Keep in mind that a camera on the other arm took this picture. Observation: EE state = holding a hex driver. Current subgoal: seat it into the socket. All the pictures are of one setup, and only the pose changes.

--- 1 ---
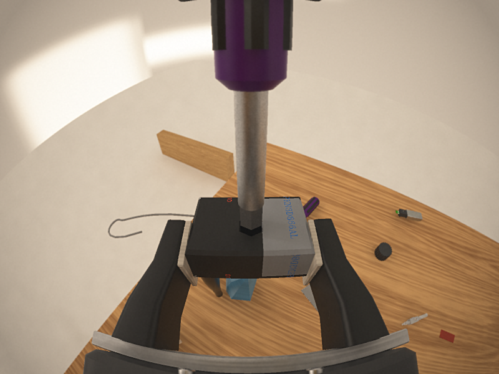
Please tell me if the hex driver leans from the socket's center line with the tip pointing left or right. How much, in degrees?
0°

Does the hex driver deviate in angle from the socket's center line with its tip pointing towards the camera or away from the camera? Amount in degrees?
0°

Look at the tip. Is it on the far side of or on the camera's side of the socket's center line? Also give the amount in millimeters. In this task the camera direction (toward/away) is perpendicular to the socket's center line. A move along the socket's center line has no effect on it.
0.0 mm

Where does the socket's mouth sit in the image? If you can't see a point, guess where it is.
x=251, y=226

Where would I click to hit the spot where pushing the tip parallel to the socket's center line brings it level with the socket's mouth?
x=251, y=226

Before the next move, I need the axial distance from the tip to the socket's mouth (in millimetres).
2.3 mm

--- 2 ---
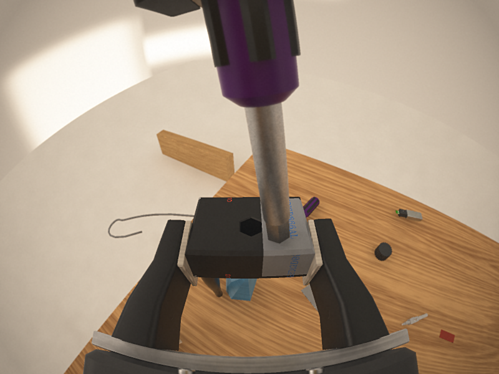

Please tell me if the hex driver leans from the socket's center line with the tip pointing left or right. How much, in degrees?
Right, 9°

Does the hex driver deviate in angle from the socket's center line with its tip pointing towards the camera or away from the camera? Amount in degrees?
Away, 1°

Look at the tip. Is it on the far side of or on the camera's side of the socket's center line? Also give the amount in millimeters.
Camera's side, 4.1 mm

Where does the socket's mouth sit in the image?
x=251, y=226

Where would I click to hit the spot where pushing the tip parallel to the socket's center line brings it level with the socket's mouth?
x=278, y=236

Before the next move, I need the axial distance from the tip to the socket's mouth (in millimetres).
0.7 mm

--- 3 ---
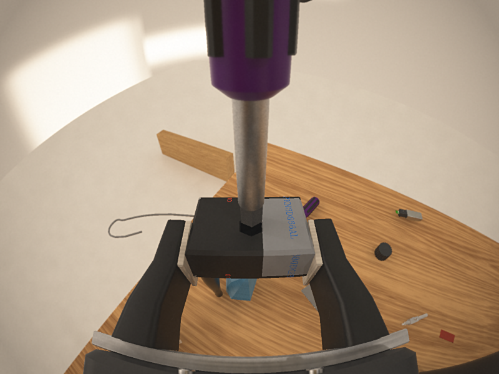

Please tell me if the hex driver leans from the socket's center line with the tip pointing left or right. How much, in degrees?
0°

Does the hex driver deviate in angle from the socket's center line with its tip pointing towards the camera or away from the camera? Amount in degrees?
Away, 8°

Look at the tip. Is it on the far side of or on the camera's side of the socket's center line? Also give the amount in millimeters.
Far side, 1.8 mm

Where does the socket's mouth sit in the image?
x=251, y=226

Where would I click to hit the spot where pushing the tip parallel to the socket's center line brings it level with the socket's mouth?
x=251, y=222

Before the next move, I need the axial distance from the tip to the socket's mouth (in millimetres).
2.5 mm
